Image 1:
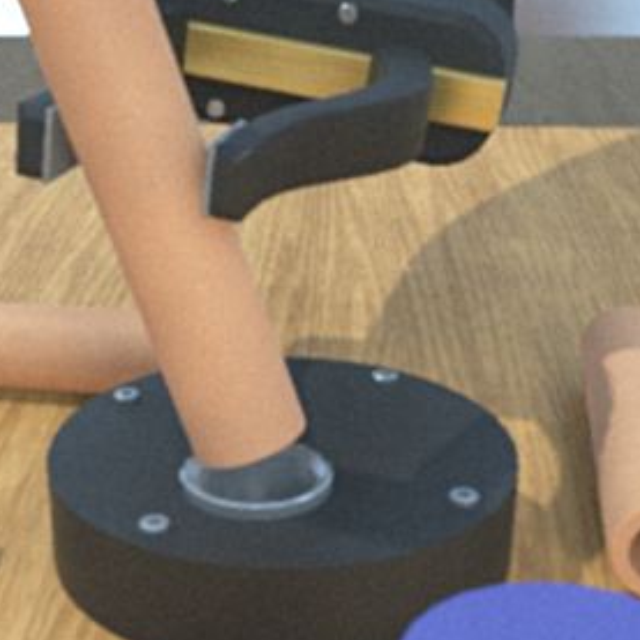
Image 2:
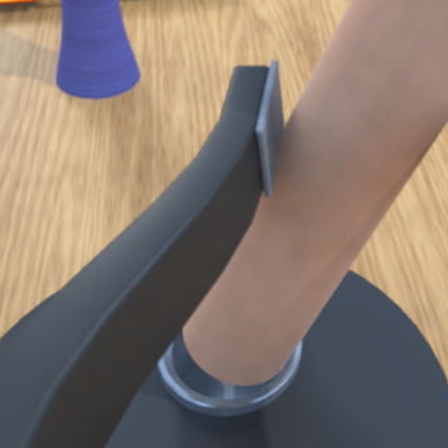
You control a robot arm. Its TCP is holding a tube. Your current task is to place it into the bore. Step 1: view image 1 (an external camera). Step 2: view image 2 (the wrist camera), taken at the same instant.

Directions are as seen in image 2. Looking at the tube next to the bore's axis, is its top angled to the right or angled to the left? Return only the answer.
Right
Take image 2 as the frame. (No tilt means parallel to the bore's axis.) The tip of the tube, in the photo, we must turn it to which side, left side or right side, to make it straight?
right
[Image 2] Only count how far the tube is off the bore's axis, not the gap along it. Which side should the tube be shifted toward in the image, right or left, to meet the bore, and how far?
Left, 2 mm
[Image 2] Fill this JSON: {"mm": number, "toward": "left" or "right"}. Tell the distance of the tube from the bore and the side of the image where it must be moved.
{"mm": 2, "toward": "left"}
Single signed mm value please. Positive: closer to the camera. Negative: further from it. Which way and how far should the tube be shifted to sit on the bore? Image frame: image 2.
-3
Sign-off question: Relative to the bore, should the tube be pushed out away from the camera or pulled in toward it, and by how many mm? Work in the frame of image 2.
Out away from the camera, 3 mm
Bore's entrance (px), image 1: (256, 470)
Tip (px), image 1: (251, 439)
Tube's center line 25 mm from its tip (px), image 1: (214, 341)
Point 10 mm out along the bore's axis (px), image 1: (256, 430)
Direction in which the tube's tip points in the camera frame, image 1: [0.33, 0.87, 0.36]
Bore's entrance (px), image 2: (230, 342)
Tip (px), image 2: (237, 334)
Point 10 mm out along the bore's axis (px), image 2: (231, 316)
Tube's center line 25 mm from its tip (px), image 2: (277, 267)
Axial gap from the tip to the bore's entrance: 6 mm
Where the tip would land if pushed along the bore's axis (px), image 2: (237, 351)
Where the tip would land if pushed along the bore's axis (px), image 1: (251, 464)
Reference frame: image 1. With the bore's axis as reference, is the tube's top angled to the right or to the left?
Left
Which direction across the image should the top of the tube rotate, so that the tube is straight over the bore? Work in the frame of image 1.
Right
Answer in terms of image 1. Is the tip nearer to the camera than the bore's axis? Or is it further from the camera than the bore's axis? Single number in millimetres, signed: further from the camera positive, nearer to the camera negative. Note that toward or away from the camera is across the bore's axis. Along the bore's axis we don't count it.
3
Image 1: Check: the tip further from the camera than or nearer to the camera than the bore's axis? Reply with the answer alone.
Further
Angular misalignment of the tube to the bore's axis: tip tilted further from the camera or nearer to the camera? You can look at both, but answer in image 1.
Nearer
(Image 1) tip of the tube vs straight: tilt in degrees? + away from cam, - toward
-4°
